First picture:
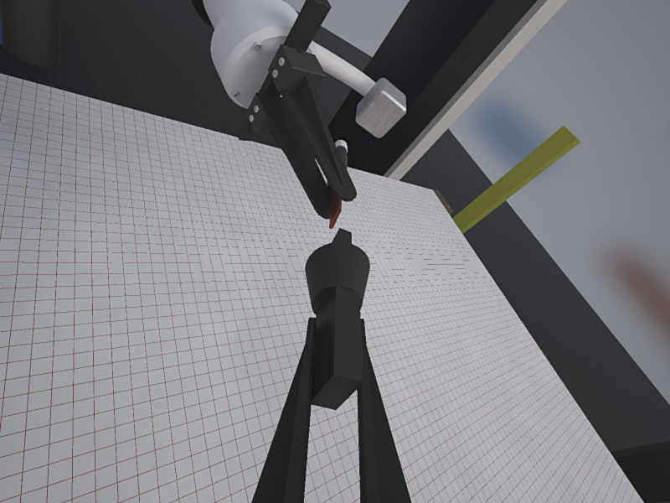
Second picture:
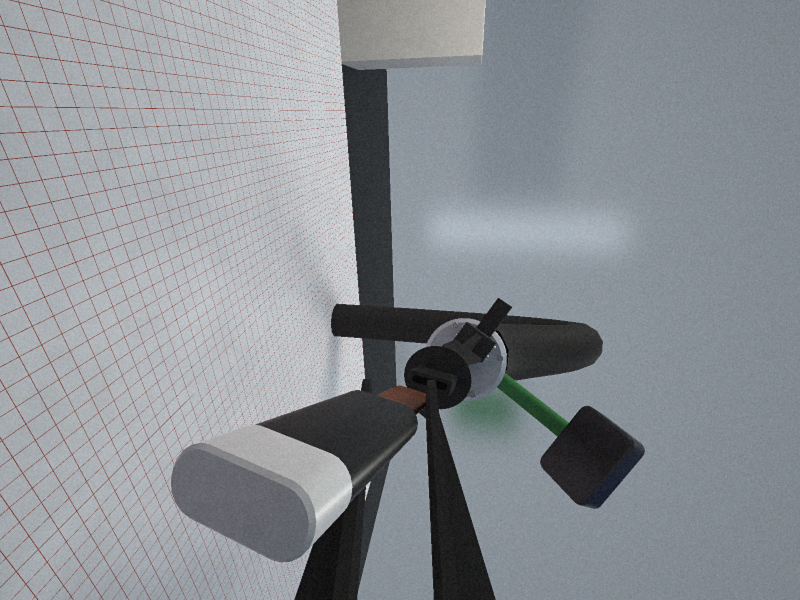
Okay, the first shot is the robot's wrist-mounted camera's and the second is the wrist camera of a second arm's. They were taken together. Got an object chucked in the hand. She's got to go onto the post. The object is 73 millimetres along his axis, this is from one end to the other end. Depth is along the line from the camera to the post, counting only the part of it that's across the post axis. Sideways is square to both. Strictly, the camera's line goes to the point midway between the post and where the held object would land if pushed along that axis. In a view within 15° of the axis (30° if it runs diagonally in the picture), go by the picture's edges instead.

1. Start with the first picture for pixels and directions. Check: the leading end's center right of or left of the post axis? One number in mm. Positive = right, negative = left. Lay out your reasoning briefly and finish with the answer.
Leading end at [337, 243], post at [335, 219]
Gap along the axis ≈ 21.1 mm
Pushed straight on, it lands at [338, 219]
Its miss has a component of 3.2 px right
Scale that way ≈ 1.91 px/mm
Offset = 3.2 / 1.91 = 1.7 mm
Answer: +1.7
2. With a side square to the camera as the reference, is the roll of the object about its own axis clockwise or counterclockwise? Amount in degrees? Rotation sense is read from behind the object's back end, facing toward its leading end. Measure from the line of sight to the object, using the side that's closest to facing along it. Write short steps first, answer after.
Across its leading end, its midline runs from [331, 241] to [343, 245]
Square to the camera, that would run from [331, 243] to [344, 243]
So it's rolled about 24° clockwise
Answer: Clockwise, 24°
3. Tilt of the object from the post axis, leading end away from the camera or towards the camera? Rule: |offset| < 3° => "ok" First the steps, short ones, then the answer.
Leading end at [337, 243]
50 mm back along its center line: [336, 330]
If it were straight, that would be at [335, 329]
The difference has a component of 1.3 px away from the camera
At about 1.8 px/mm, that's 1.3 / 1.8 = 0.7 mm
Its back end leans asin(0.7 / 50) = 1° that way, so its leading end points towards the camera
Answer: ok
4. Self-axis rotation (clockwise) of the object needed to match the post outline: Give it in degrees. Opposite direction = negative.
-2
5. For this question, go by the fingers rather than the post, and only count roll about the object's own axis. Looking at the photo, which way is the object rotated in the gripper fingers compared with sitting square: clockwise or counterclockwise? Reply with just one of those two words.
clockwise
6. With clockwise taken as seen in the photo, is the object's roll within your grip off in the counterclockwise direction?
No
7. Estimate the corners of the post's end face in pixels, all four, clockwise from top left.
[338, 208], [342, 209], [332, 229], [328, 228]
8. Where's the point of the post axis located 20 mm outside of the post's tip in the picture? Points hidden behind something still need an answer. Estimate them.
[334, 241]
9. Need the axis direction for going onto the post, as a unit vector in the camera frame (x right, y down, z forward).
[0.02, -0.62, 0.78]
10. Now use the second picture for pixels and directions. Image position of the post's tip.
[414, 393]
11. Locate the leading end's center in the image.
[429, 382]
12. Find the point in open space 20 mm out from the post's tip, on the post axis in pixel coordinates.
[426, 386]
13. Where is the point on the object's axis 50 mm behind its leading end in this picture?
[447, 370]
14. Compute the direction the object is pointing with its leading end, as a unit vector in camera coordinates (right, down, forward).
[-0.26, -0.08, -0.96]
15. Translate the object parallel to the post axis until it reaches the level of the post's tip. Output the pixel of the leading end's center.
[417, 389]
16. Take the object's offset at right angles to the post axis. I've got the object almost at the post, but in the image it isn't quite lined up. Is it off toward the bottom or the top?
top
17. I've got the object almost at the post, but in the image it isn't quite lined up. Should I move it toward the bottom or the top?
bottom
